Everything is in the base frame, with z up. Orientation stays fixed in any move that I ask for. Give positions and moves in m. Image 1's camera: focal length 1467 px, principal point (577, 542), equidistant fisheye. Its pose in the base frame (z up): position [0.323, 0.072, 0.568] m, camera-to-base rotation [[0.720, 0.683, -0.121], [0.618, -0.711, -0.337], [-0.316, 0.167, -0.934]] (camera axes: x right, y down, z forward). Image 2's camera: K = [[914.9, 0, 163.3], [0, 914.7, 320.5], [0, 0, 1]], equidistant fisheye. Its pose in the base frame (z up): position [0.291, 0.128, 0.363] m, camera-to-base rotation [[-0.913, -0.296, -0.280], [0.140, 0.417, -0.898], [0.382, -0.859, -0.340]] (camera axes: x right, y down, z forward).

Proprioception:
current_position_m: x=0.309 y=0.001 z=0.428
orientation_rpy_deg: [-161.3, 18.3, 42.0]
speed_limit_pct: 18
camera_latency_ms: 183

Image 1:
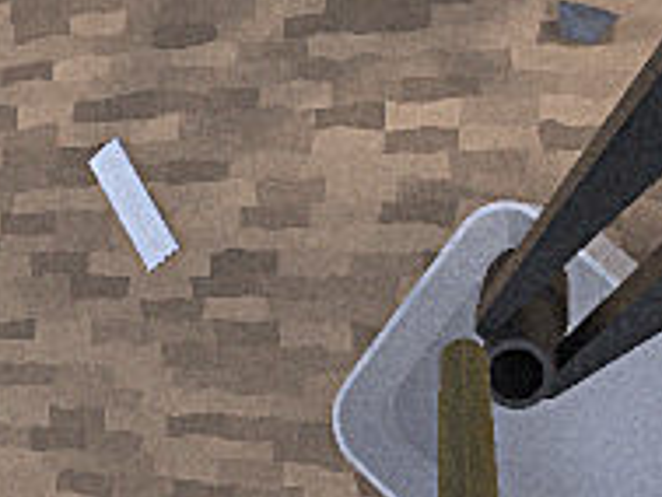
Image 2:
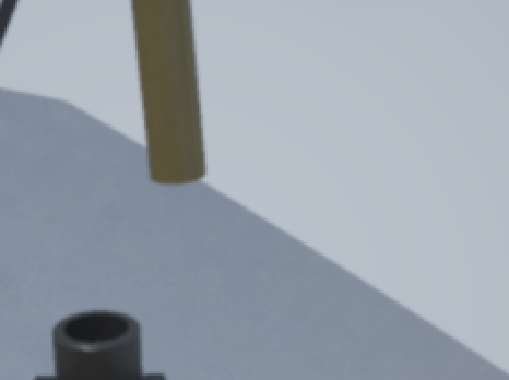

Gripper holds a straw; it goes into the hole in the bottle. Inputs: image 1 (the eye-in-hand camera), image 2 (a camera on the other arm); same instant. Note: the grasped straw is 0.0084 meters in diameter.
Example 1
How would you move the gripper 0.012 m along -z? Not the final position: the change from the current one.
x=0.000 y=0.000 z=-0.012

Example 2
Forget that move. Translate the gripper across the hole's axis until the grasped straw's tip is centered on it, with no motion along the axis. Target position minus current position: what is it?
x=0.012 y=-0.004 z=-0.005
